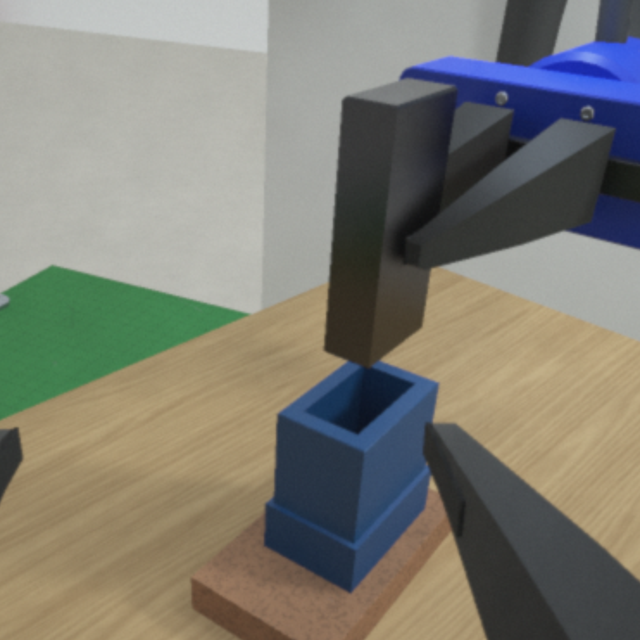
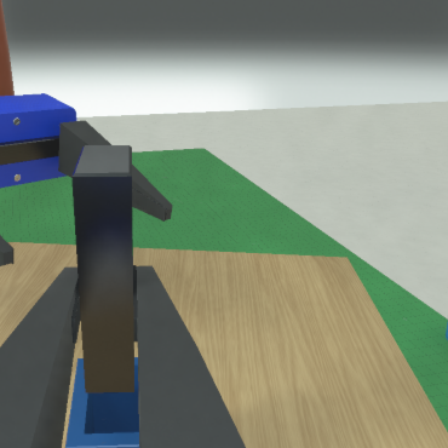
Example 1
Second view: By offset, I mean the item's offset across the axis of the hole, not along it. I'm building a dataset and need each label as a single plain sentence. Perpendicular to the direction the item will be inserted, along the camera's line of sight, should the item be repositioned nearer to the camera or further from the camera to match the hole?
It should be repositioned further from the camera.

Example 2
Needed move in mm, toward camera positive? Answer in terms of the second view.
-4.3 mm

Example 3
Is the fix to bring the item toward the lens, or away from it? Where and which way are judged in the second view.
Away from the lens, 4.3 mm.
